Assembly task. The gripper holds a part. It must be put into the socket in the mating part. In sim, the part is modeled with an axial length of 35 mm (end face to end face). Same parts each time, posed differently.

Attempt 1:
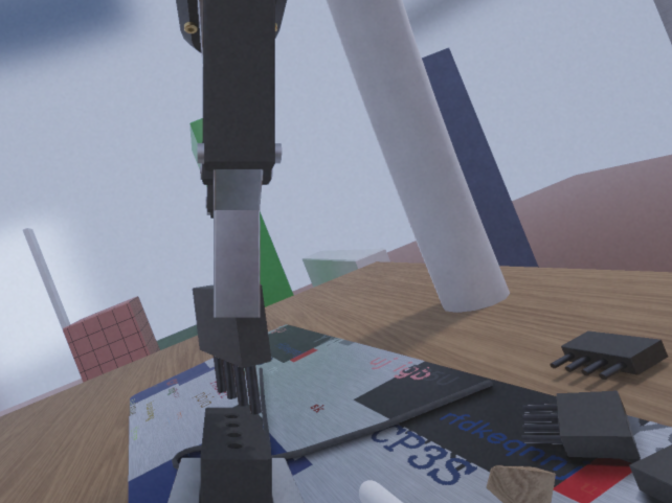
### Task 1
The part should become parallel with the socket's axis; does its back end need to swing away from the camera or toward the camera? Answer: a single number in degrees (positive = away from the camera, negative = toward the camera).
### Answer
+3

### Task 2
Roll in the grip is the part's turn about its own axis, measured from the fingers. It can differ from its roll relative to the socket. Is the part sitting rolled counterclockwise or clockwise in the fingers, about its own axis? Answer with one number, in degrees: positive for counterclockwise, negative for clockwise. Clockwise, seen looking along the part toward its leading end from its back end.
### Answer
+22

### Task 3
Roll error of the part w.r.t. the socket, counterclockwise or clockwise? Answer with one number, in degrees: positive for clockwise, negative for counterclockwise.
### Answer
-23

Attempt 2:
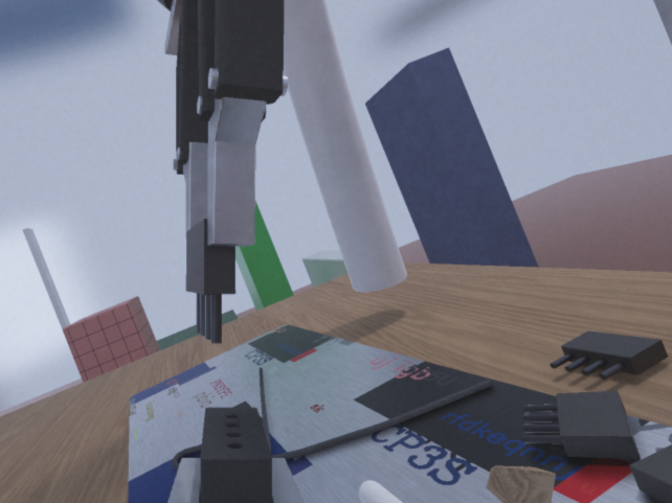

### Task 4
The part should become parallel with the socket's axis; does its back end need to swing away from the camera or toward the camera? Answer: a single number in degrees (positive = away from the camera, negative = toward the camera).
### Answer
0

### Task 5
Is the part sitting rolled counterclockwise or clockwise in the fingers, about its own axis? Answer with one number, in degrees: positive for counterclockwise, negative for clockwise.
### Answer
0

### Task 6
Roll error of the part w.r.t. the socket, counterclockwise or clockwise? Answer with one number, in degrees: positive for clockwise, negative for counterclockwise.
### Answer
-13

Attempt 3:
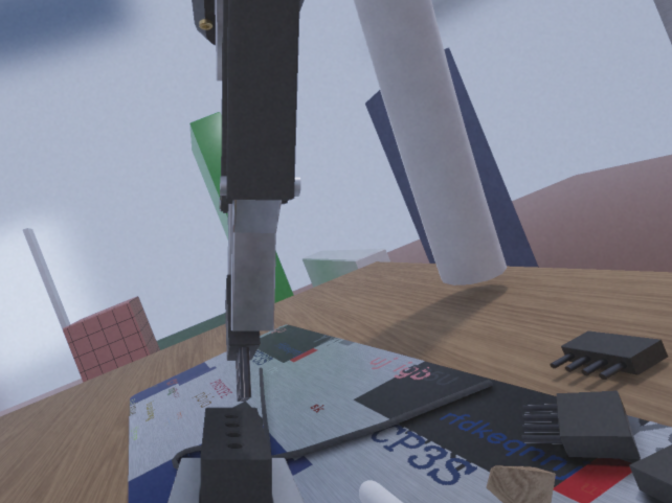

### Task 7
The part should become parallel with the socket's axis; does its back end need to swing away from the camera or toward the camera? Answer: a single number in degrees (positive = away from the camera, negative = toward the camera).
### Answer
-18

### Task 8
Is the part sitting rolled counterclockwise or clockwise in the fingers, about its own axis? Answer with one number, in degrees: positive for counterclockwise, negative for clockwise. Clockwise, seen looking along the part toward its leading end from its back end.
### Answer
0

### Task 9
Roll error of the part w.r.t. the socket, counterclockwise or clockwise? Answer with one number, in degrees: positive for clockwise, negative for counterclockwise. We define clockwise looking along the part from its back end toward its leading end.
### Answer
0
